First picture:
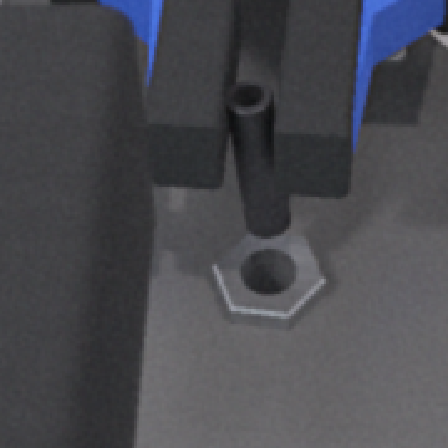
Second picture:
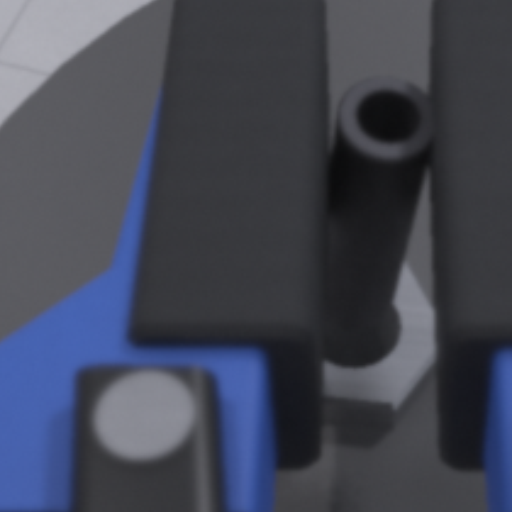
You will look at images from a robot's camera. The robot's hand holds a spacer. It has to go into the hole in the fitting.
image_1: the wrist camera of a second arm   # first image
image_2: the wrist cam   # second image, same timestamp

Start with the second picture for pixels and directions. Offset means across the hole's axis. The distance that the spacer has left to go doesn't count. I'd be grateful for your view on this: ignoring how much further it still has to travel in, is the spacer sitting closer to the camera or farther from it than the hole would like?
closer
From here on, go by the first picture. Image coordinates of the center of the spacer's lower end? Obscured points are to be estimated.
(268, 221)
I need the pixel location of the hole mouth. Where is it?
(268, 271)
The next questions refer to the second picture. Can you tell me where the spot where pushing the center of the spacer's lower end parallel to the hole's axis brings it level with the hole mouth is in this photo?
(350, 349)
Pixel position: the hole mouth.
(352, 325)
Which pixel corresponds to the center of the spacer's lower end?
(352, 291)
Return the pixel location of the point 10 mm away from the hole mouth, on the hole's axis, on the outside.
(355, 252)
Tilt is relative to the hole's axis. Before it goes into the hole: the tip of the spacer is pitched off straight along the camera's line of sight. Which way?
Away from the lens
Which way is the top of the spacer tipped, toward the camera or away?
toward
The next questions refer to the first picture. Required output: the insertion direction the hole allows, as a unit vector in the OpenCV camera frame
[0.04, 0.64, 0.77]
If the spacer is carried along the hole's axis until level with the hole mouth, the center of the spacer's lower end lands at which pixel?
(271, 258)
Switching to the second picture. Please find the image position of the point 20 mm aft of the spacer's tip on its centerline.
(382, 142)
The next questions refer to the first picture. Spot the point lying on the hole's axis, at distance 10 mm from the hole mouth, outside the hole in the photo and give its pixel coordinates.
(265, 226)
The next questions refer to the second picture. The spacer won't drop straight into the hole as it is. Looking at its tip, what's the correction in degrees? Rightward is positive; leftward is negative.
+4°
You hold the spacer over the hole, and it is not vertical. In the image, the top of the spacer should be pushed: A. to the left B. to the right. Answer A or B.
A
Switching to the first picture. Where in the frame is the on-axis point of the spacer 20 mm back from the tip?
(251, 112)
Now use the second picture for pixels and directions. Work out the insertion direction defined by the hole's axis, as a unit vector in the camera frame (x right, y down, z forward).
[-0.01, 0.66, 0.75]
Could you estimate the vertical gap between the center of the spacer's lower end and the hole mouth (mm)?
8.2 mm
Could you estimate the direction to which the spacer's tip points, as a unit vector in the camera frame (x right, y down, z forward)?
[-0.08, 0.58, 0.81]
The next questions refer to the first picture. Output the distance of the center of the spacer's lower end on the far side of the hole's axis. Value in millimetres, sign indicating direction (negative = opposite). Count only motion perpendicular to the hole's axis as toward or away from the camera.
2.1
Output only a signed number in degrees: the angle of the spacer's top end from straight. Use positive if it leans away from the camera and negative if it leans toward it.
6
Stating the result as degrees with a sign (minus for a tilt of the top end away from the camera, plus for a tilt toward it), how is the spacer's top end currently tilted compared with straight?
-6°
